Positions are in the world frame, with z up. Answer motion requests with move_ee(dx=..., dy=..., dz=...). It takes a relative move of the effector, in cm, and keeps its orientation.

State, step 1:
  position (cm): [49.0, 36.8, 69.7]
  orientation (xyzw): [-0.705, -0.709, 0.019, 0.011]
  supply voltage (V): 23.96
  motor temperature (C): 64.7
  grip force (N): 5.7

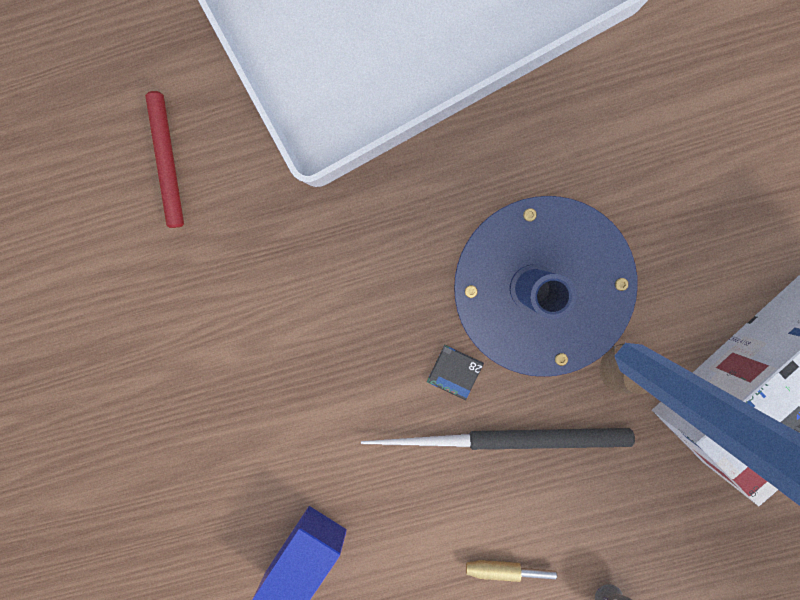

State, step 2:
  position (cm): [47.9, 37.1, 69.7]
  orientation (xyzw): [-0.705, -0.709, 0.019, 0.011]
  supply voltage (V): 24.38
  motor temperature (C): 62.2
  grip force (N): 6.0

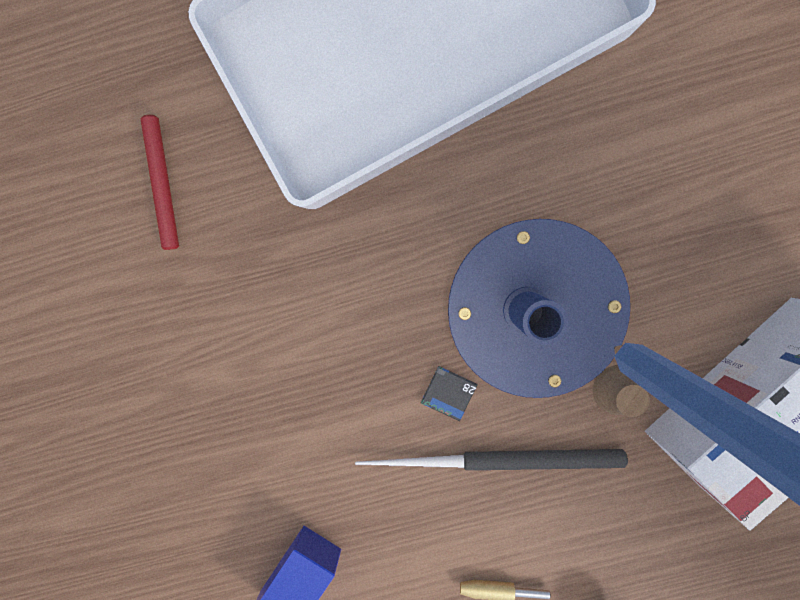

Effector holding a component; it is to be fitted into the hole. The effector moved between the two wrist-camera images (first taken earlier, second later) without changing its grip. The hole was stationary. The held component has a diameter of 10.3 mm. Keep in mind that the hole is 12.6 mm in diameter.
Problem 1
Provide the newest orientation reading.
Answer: [-0.705, -0.709, 0.019, 0.011]
